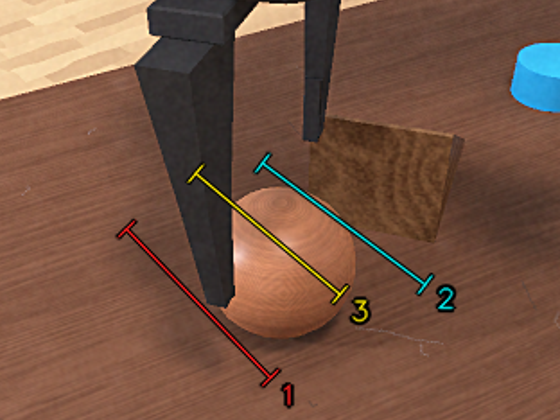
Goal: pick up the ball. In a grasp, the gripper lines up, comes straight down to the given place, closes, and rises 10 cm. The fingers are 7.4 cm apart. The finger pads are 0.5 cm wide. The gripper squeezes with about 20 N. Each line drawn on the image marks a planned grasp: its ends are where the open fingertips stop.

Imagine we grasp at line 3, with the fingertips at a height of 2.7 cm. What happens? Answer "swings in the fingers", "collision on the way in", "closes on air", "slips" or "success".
success
